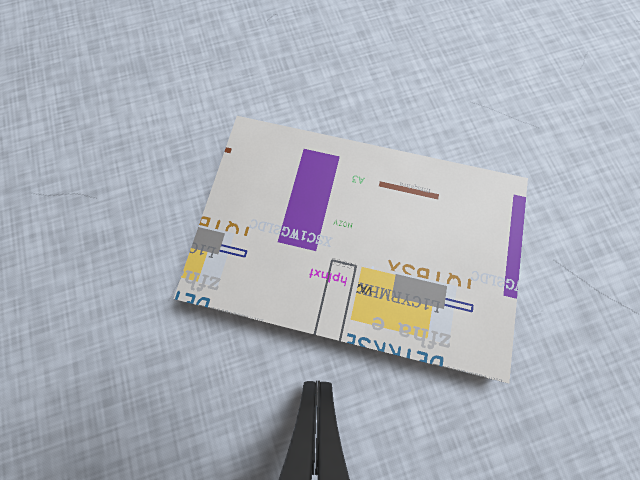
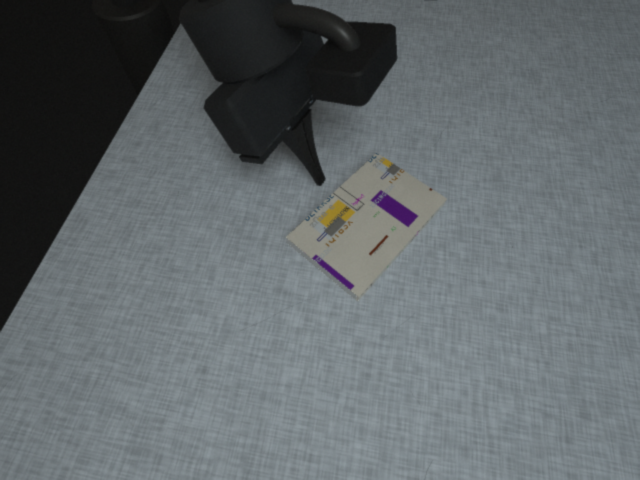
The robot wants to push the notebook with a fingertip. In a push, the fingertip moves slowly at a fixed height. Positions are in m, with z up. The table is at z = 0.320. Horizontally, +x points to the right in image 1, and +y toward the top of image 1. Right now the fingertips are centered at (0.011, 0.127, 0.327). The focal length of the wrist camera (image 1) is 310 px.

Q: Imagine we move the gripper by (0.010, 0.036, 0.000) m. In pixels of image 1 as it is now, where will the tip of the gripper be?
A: (342, 292)

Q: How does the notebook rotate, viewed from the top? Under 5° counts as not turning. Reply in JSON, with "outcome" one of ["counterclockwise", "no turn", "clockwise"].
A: {"outcome": "no turn"}

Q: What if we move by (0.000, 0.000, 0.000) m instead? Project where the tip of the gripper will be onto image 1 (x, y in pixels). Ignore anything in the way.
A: (317, 385)

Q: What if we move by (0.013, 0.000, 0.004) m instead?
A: (353, 388)

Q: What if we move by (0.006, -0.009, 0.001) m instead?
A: (332, 413)
